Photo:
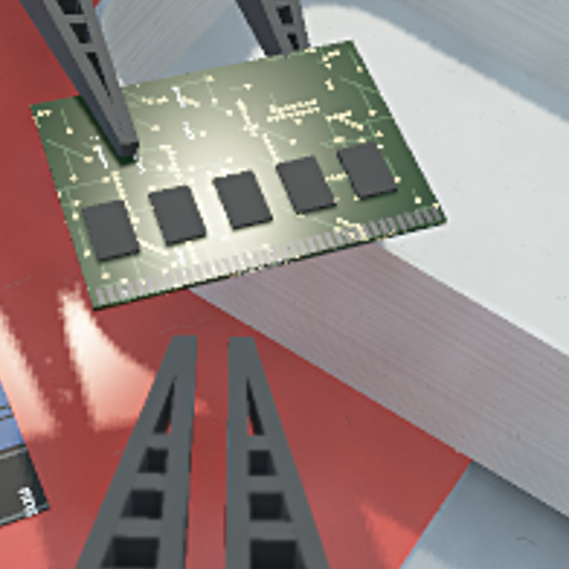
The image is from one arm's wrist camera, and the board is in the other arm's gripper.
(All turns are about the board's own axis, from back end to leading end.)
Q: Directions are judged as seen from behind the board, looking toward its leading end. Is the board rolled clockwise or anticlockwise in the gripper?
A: clockwise
